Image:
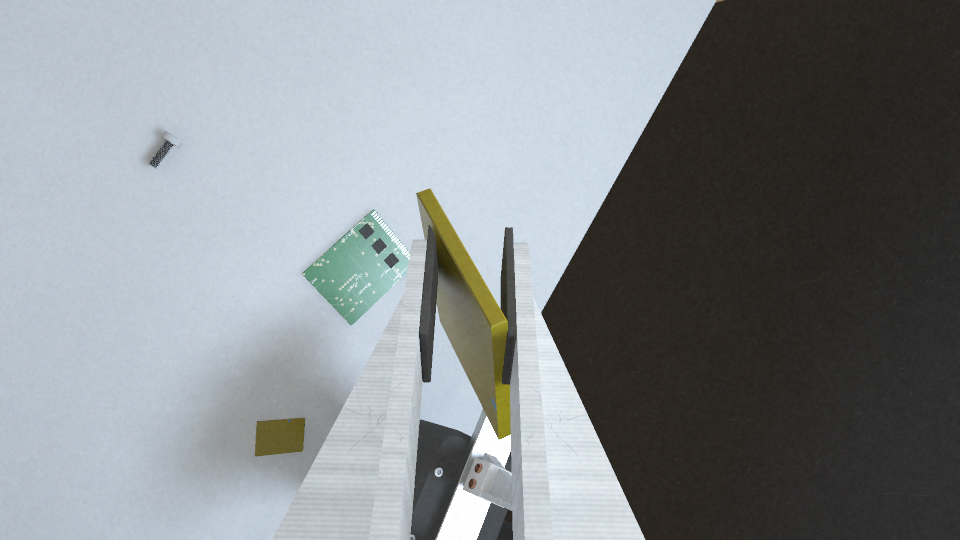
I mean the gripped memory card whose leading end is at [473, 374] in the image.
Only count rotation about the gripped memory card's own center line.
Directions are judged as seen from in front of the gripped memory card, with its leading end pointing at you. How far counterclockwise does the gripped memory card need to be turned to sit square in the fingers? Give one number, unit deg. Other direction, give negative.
25.1
